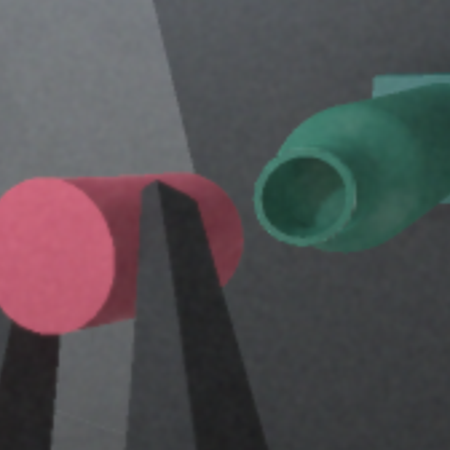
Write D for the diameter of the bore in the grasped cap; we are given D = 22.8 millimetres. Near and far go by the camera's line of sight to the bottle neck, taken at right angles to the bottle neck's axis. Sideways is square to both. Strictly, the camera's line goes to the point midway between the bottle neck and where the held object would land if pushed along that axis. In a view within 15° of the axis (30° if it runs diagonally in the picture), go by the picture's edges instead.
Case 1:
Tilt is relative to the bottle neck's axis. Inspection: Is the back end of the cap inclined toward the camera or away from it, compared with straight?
The back end is inclined 2° away from the camera.
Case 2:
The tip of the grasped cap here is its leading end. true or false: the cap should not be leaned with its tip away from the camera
false
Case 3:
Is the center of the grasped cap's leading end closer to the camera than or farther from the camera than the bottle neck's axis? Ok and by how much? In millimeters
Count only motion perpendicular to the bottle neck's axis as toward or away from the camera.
11 mm farther
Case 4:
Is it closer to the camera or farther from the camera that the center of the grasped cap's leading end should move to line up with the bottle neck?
Closer
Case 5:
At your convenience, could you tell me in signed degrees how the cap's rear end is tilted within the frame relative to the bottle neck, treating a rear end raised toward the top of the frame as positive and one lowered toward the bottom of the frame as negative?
+4°
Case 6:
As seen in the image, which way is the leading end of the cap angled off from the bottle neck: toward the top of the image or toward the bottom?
bottom
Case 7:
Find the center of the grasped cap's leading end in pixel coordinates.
(178, 238)
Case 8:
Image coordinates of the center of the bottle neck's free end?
(302, 197)
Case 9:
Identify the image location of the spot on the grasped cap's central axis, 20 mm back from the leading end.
(99, 250)
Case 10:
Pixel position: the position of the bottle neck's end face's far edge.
(257, 214)
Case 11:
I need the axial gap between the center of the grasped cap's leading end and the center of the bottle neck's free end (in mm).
27
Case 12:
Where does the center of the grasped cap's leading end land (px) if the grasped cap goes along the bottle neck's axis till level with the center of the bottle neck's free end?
(253, 214)
